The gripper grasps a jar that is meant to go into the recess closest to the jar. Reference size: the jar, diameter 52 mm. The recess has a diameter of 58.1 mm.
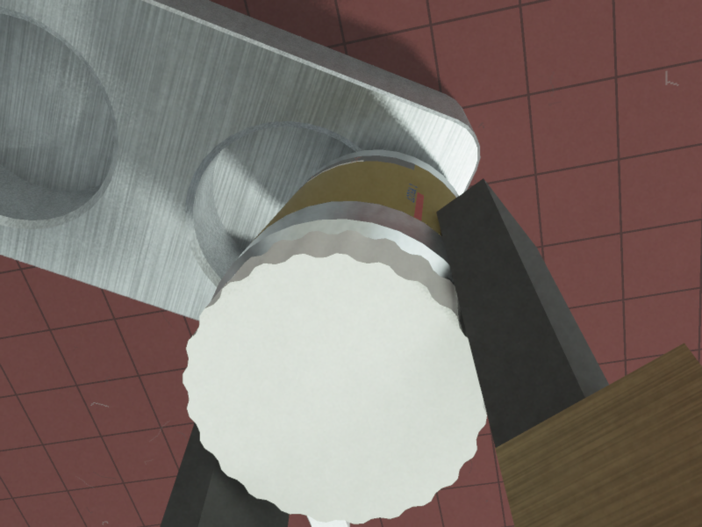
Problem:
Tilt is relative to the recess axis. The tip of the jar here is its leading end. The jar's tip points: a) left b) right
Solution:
b

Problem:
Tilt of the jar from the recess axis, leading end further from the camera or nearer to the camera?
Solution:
Further

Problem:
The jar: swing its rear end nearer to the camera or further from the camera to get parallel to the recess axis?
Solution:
Further

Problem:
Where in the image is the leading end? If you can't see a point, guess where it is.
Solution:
(378, 240)

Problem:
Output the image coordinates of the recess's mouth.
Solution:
(290, 227)

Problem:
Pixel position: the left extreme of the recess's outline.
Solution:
(191, 212)

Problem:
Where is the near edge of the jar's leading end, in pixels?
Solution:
(393, 157)

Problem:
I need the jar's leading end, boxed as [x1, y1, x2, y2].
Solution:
[294, 156, 464, 318]

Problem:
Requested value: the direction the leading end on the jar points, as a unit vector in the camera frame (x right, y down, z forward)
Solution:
[0.13, -0.33, 0.93]

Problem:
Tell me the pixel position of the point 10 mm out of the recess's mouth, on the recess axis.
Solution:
(286, 241)

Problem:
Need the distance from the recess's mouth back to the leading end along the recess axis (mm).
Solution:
6.0

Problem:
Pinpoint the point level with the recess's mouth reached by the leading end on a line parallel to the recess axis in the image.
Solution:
(378, 232)

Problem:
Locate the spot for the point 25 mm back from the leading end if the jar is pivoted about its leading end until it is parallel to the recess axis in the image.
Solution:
(378, 282)

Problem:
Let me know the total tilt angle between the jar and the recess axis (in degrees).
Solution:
9
